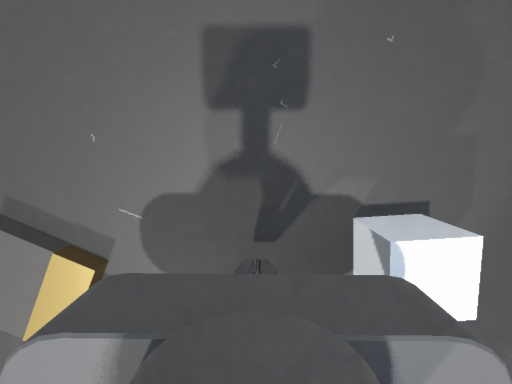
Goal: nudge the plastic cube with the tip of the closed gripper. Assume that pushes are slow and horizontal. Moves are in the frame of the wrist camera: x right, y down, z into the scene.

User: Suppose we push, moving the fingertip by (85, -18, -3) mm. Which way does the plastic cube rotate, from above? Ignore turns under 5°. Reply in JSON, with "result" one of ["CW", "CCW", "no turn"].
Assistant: {"result": "CW"}
